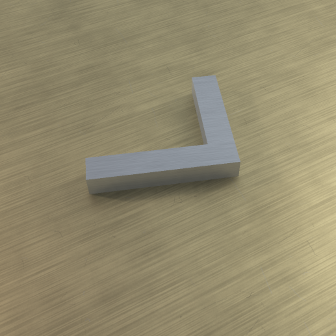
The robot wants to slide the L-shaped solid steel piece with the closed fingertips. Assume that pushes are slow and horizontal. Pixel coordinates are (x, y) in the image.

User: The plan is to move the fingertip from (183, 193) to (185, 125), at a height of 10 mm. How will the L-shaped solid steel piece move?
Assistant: It slides along with almost no turn.
